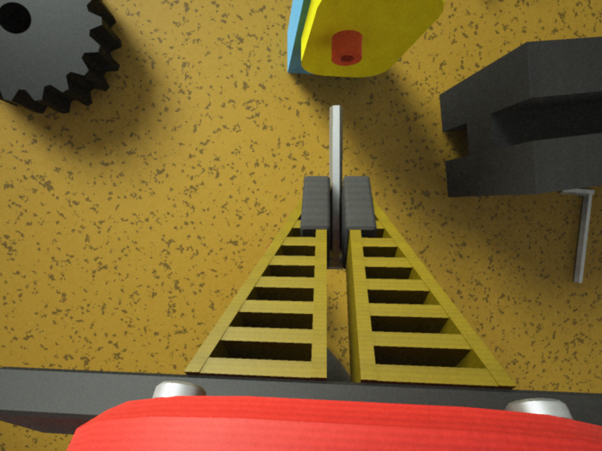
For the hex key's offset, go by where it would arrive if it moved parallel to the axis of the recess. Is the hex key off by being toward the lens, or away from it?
Toward the lens, 1.3 mm.

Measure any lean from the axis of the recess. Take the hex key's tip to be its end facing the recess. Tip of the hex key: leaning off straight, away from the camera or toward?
Away

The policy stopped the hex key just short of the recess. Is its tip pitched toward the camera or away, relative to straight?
Its tip is pitched away from the camera.

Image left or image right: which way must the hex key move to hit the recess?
Image right

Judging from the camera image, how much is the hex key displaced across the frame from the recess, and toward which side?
2.4 mm toward the left
